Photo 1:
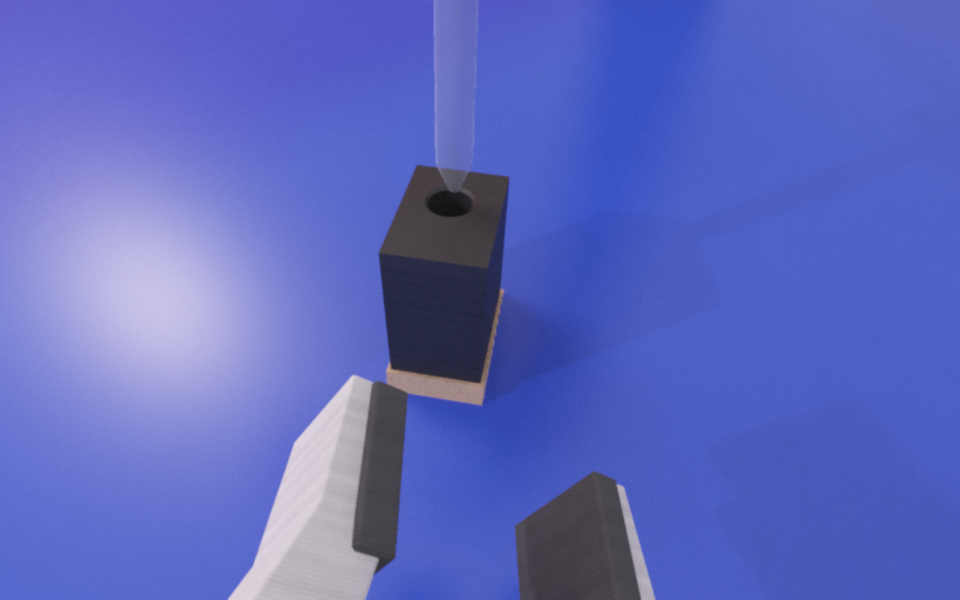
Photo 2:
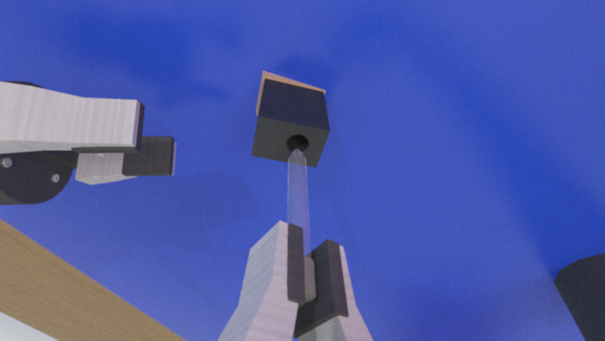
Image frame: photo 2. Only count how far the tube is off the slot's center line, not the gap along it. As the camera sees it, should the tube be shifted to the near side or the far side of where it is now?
the near side
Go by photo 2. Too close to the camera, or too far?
Too far.
